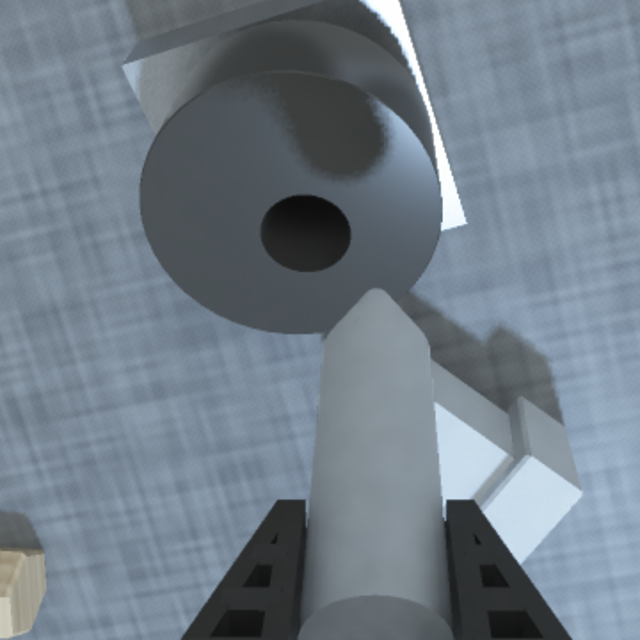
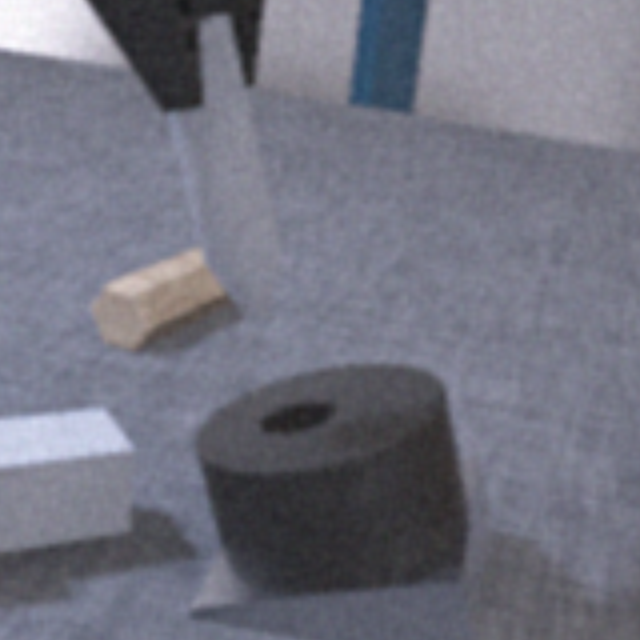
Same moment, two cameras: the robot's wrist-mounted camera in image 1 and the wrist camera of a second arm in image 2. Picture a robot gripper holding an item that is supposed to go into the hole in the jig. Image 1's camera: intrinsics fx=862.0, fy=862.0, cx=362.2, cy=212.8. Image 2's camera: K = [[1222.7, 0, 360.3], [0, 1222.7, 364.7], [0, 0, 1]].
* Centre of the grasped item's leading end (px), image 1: (376, 298)
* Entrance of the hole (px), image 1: (305, 234)
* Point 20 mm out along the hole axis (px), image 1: (299, 281)
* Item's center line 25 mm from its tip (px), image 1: (376, 381)
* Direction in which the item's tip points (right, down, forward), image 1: [0.01, -0.50, 0.87]
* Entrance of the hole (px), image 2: (297, 417)
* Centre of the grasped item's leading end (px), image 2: (258, 319)
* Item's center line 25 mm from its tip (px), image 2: (236, 226)
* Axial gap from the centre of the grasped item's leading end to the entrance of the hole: 35.8 mm
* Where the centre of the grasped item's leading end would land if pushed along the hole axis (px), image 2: (288, 444)
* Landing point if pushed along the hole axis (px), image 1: (375, 210)
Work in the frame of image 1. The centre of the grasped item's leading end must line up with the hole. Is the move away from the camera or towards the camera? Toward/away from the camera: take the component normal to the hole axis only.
Away
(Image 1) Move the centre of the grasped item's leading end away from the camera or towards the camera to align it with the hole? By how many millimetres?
7.9 mm away
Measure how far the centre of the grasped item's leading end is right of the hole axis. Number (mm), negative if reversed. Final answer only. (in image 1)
16.4
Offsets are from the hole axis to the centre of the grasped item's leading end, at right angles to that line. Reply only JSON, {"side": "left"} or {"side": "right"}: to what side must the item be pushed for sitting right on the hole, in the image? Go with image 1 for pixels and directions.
{"side": "left"}
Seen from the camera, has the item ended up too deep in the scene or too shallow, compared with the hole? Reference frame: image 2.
Too shallow
